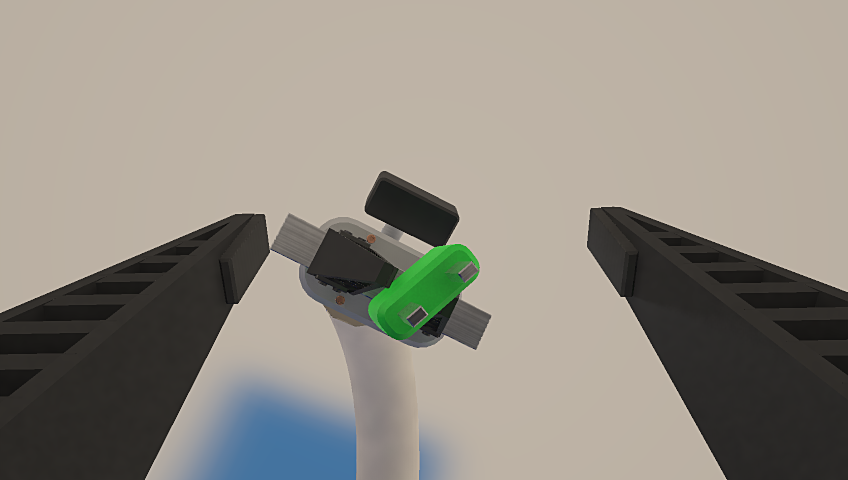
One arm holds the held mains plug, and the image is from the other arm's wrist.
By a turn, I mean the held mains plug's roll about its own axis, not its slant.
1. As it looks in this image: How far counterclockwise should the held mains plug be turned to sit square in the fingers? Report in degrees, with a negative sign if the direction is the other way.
24
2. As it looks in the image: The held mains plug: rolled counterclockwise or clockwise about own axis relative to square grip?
clockwise
